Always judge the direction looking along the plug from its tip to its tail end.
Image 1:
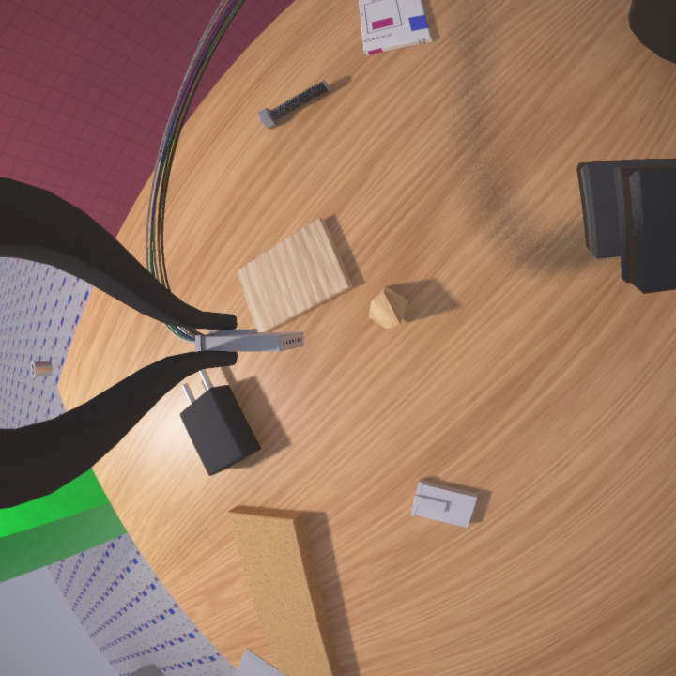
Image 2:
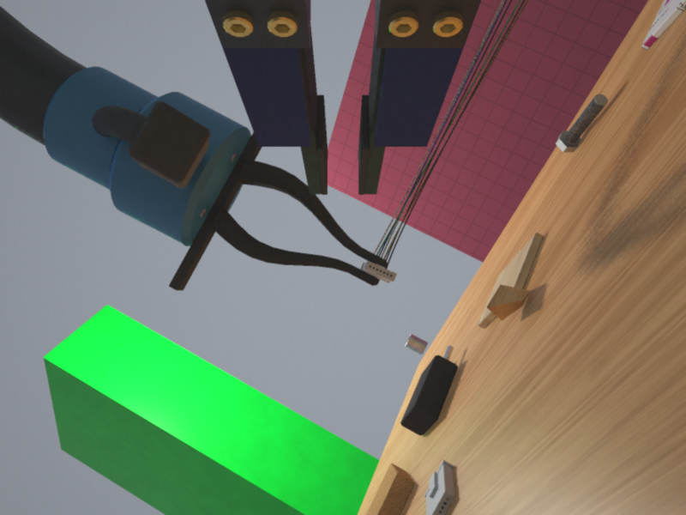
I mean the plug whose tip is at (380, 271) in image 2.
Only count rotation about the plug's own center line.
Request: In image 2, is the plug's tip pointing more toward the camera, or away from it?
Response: Toward
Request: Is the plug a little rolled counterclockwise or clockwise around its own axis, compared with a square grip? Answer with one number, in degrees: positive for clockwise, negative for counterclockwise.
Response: -4.0
